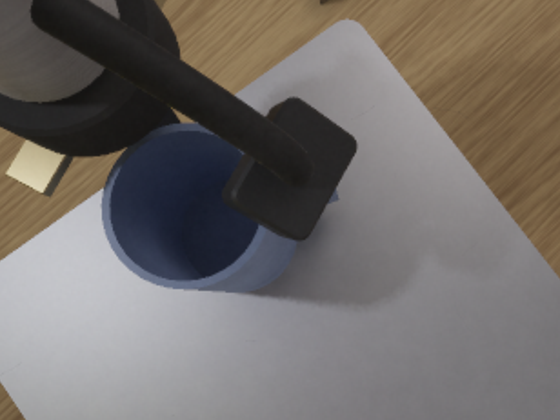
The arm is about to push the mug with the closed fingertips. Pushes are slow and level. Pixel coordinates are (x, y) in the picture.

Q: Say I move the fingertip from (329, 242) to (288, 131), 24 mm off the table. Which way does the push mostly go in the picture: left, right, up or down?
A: up

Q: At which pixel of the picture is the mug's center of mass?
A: (231, 218)

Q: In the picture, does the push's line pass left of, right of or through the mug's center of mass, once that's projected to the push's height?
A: Right of it

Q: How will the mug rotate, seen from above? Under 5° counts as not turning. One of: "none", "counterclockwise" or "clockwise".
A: counterclockwise
